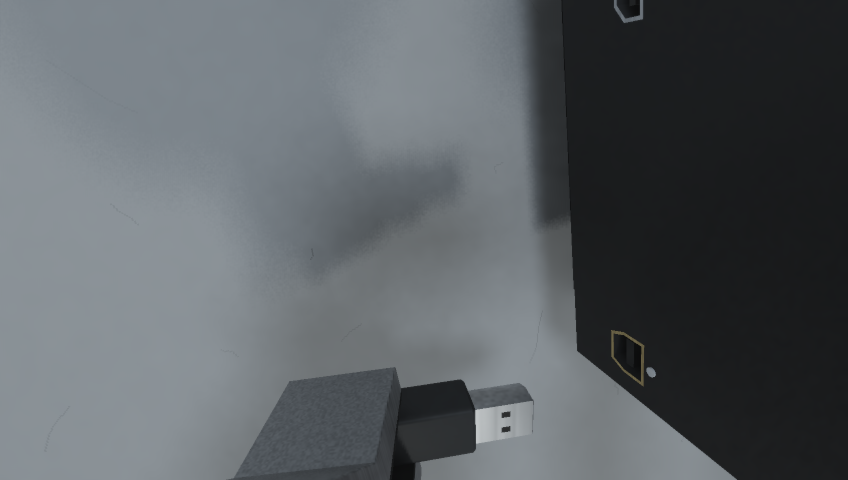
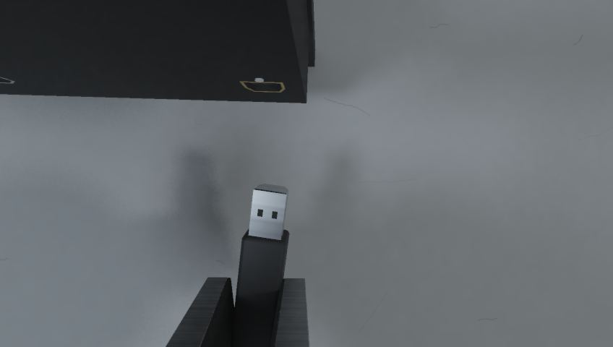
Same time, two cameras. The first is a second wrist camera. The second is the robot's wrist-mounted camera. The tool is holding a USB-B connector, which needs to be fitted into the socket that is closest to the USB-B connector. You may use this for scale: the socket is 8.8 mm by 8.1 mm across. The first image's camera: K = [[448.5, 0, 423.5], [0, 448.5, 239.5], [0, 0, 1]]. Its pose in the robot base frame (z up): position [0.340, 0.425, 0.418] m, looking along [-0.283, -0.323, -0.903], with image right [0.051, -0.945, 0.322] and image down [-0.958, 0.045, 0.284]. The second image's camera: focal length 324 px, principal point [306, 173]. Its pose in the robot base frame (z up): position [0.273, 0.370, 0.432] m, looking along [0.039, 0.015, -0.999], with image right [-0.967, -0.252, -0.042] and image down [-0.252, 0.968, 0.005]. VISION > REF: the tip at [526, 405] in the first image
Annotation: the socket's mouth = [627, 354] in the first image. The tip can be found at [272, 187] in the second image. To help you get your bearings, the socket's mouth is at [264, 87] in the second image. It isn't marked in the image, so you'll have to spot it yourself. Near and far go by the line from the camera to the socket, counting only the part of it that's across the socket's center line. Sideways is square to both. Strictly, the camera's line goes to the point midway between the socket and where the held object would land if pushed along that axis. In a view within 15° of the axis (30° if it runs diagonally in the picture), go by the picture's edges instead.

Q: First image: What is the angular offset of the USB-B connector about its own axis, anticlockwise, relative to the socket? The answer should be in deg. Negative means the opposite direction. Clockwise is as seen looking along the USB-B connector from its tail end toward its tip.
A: 0

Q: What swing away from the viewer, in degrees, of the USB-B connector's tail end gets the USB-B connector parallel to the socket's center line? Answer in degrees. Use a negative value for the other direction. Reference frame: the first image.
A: -2

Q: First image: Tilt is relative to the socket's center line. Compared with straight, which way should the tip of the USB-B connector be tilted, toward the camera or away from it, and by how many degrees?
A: Away from the camera, 2°

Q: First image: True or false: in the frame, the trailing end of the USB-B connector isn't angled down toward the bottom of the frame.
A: True

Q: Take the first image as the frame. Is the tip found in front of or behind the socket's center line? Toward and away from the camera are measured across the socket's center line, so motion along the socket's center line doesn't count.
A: Behind

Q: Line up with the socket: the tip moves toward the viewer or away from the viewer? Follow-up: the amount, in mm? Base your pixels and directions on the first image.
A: 2.1 mm toward

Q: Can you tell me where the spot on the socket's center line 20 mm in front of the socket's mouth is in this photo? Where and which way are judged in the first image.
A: [546, 385]

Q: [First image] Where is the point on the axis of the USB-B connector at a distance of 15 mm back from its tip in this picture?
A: [454, 416]

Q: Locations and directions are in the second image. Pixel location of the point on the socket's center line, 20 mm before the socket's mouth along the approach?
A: [261, 167]

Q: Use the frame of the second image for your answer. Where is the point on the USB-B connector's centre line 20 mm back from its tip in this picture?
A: [263, 262]

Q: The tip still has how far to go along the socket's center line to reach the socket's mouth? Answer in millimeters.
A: 24.9 mm

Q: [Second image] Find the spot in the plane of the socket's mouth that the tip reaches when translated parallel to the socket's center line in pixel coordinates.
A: [276, 87]

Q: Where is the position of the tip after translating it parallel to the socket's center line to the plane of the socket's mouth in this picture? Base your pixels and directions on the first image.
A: [626, 365]

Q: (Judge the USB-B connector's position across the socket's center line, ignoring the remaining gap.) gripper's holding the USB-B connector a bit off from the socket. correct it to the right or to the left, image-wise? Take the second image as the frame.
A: to the left

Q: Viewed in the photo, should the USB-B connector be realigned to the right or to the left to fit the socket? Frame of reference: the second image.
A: Left

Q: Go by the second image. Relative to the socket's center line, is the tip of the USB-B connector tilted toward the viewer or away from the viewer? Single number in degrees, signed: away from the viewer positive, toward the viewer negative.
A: -10

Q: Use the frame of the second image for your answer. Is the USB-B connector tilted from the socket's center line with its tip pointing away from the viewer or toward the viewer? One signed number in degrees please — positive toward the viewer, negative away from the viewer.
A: 10
